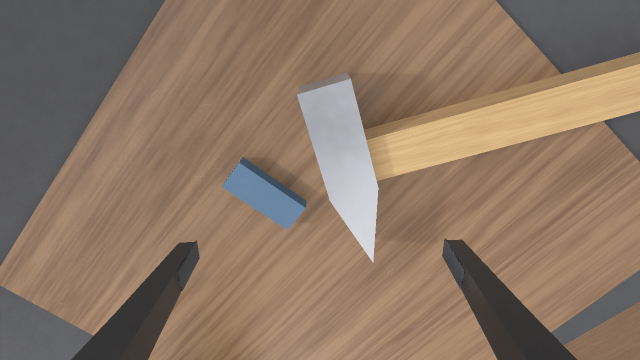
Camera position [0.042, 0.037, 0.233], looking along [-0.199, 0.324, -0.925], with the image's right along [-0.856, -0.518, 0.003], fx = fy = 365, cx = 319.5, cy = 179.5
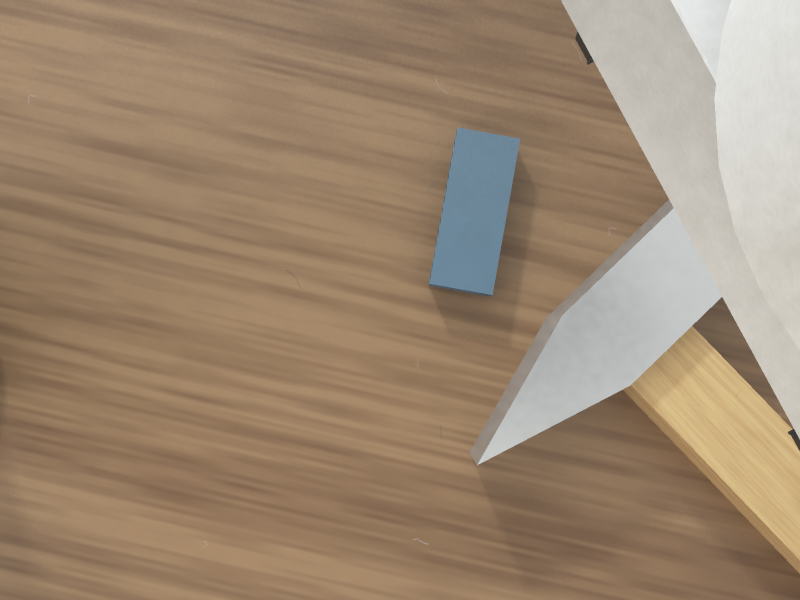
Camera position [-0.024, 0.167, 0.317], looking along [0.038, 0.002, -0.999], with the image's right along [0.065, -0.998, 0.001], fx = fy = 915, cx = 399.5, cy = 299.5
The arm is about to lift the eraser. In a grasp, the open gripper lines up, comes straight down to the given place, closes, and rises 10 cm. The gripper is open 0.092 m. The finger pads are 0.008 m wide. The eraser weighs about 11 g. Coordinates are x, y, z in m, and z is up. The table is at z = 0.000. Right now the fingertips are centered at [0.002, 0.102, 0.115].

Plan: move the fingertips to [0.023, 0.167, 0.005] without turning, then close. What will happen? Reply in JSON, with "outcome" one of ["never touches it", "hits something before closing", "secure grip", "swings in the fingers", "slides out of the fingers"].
{"outcome": "slides out of the fingers"}
